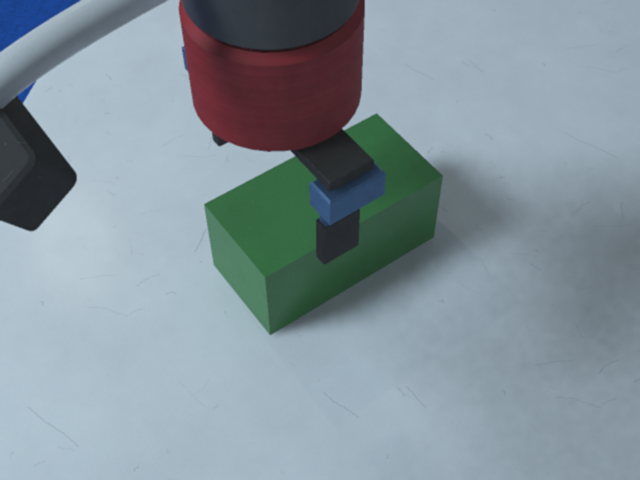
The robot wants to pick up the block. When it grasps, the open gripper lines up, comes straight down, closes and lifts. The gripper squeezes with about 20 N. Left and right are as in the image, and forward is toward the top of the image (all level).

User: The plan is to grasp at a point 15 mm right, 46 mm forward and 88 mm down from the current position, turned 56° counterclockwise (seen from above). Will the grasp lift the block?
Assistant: No
